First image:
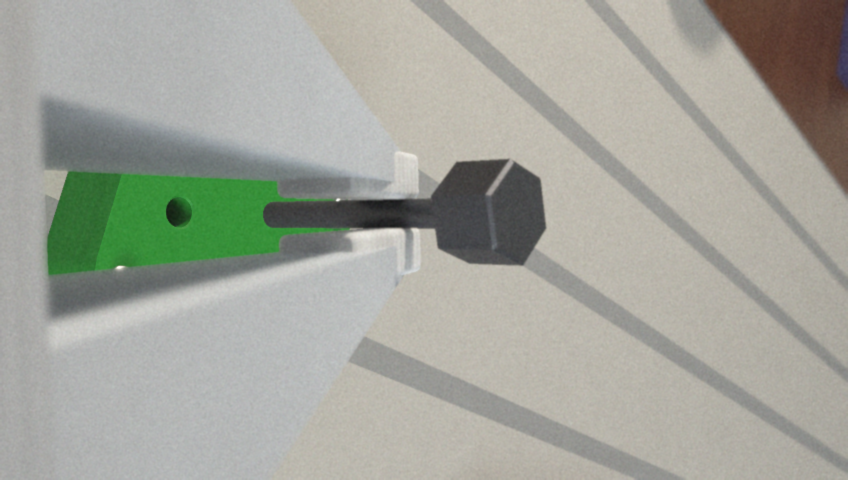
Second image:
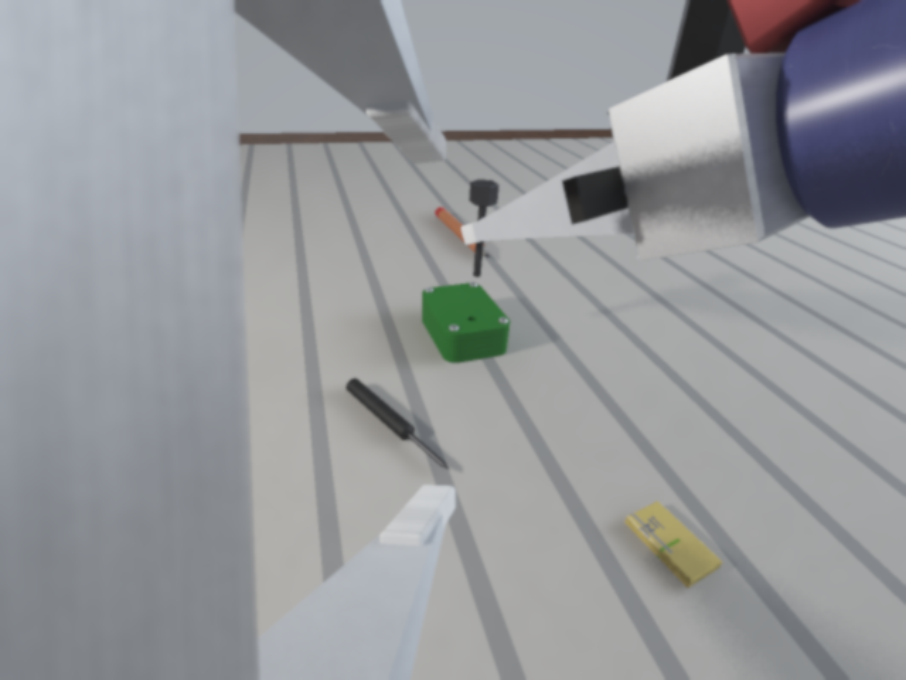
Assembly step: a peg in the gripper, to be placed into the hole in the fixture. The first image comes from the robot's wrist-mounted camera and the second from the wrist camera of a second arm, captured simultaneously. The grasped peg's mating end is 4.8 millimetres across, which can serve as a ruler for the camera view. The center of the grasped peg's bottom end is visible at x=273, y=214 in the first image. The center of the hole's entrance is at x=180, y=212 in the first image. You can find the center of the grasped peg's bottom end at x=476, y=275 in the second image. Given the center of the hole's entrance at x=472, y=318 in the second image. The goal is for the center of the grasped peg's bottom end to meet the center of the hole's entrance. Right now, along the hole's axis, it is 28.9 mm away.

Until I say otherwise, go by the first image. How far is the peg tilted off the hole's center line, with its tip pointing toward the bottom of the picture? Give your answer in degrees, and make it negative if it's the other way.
-1
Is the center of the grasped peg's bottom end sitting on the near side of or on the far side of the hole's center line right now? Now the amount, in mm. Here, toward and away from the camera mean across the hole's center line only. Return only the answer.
0 mm
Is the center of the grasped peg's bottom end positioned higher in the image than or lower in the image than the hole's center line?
lower
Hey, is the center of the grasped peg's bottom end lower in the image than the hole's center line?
yes
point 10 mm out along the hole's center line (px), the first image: x=210, y=211
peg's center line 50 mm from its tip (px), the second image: x=484, y=190
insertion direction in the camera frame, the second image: [-0.04, 0.84, 0.54]
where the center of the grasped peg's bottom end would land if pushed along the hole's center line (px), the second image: x=473, y=317
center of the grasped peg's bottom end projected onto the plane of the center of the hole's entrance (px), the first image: x=179, y=217
